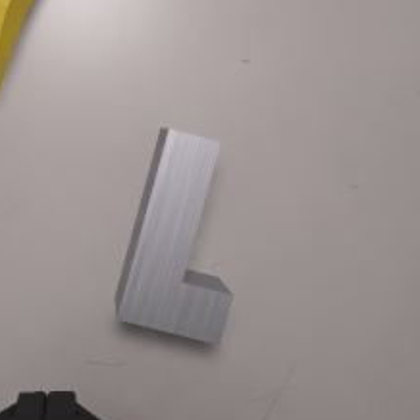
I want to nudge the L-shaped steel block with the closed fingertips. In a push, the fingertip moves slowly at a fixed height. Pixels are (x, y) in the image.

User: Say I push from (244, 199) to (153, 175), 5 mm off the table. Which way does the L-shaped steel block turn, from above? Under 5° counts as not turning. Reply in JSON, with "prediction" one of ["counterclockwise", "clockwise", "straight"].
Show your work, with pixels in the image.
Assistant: In the image, it goes mostly left.
The center of mass is at (170, 242). Projected to the push's height, it's at (167, 238).
The push's line passes above the center of mass.
Pushing left, above the center of mass, turns it counterclockwise.
Answer: {"prediction": "counterclockwise"}
